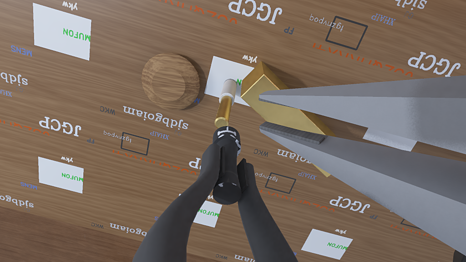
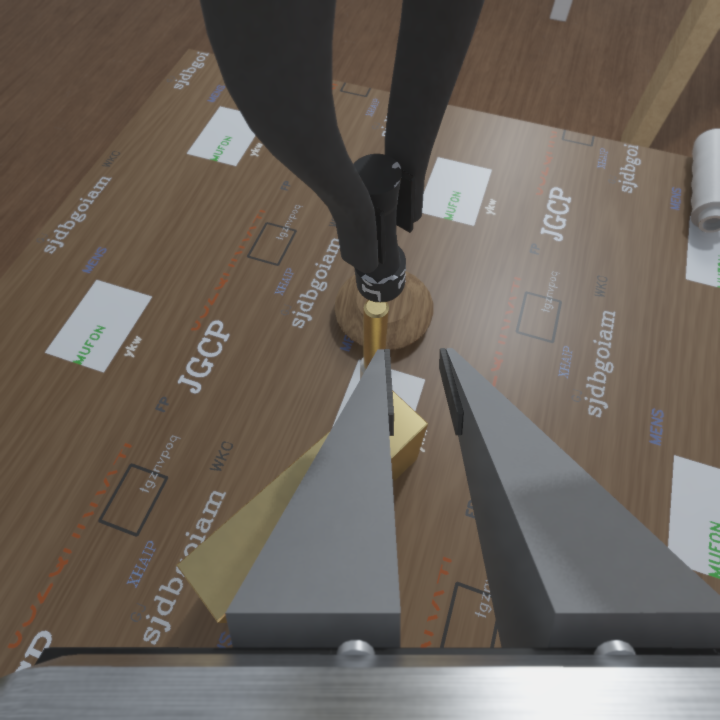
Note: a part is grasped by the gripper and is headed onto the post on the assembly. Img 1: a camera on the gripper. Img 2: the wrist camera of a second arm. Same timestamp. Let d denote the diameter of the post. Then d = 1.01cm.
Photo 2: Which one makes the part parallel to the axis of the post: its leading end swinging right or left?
left

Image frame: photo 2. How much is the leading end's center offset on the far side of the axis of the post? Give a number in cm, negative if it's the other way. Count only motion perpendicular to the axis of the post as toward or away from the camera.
-0.57

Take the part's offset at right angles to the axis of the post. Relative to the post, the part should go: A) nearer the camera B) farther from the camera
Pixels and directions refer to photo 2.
B

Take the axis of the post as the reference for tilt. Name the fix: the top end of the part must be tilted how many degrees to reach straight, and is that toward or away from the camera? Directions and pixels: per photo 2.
5 degrees away from the camera

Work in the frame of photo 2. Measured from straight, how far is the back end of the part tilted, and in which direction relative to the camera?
5°, toward the camera
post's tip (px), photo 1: x=221, y=124
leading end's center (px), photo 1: x=226, y=137
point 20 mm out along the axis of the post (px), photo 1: x=218, y=136
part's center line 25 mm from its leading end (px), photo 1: x=226, y=160
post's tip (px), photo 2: x=376, y=306
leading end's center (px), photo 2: x=380, y=281
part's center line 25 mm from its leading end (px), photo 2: x=378, y=238
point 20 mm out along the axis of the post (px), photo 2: x=377, y=275
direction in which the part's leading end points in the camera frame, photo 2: [0.06, 0.39, 0.92]
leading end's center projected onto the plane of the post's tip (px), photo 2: x=378, y=318
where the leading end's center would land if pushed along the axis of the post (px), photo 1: x=229, y=122

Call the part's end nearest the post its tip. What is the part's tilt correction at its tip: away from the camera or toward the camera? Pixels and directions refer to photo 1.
The tip needs 2° away from the camera.

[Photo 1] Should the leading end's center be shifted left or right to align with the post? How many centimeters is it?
0.53 cm left

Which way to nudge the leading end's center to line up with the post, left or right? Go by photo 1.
left
